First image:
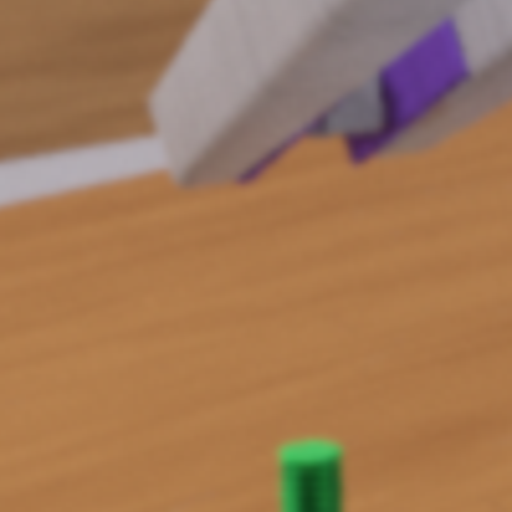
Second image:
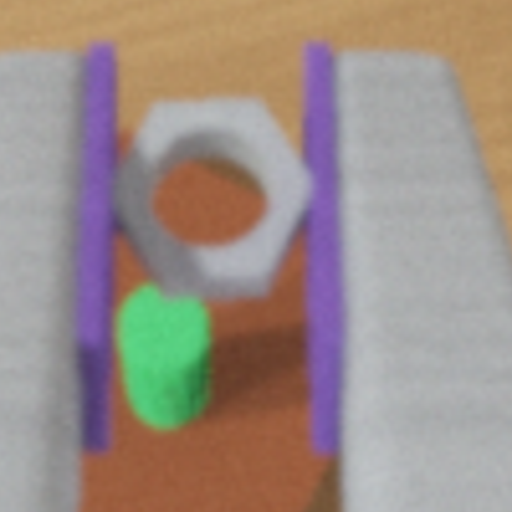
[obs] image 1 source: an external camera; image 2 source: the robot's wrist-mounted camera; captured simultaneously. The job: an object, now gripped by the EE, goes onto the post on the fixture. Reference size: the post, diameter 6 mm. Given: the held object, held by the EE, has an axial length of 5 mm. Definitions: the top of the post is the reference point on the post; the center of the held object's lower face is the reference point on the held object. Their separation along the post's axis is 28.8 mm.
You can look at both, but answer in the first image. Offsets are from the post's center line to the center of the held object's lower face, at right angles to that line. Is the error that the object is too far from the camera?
Yes
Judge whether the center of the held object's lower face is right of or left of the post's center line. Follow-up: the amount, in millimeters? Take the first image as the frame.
right, 2.4 mm
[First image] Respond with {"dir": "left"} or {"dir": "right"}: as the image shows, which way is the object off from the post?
{"dir": "right"}
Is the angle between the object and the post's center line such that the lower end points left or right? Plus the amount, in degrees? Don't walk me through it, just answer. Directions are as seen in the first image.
right, 1°
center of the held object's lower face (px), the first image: (324,127)
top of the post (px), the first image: (310,449)
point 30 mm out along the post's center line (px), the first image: (297,119)
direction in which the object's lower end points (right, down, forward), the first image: [0.06, 0.96, 0.28]
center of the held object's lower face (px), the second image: (210,213)
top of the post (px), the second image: (164,326)
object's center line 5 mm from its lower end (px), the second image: (210,188)
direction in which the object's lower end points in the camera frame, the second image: [0.00, 0.41, 0.91]
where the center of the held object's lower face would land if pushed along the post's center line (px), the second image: (209,321)
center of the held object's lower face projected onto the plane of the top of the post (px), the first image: (336,442)
